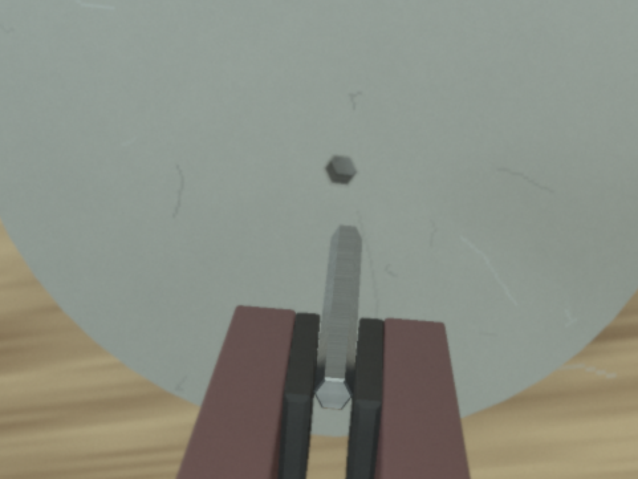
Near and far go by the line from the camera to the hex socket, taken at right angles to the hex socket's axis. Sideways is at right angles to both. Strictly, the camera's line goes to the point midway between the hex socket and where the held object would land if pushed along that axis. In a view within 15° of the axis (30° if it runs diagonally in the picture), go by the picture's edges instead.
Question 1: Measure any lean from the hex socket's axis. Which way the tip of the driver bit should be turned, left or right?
It should be turned to the right.
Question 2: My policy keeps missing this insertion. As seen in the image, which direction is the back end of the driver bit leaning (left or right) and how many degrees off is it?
Right, 7 degrees
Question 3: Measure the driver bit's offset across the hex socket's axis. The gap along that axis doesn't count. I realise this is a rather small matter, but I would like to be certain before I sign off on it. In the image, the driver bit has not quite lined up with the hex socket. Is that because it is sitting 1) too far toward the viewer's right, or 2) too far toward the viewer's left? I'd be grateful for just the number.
1
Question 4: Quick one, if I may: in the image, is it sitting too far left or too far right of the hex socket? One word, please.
right
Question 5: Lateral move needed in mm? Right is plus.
-4 mm
